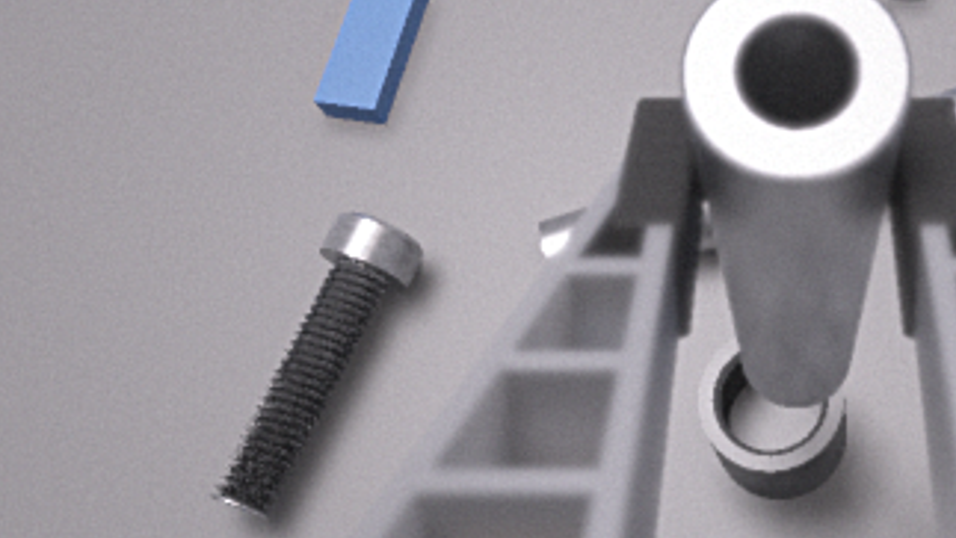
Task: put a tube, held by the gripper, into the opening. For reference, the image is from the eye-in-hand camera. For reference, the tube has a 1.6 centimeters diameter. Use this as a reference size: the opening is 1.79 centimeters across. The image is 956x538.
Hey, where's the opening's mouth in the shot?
[770, 397]
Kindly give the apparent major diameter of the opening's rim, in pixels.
104 px
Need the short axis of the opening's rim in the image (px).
100 px
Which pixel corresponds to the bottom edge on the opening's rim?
[770, 449]
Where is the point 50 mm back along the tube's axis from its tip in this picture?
[796, 266]
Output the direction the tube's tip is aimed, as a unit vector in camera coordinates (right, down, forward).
[0.00, 0.33, 0.95]
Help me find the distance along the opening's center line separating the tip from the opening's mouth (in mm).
37.8 mm
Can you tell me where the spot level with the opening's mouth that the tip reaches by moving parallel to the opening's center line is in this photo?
[809, 417]
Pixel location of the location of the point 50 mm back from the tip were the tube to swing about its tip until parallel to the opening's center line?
[770, 220]
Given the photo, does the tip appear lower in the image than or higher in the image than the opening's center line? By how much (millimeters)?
lower, 3.6 mm
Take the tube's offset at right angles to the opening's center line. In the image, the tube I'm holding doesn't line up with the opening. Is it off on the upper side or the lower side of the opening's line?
lower
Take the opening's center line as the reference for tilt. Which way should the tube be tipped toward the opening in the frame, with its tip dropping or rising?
dropping
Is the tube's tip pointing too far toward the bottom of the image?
No
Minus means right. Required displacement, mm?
6.7 mm
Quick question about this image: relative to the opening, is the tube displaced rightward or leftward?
It's displaced rightward.
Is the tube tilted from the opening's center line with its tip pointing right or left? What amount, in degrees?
left, 3°
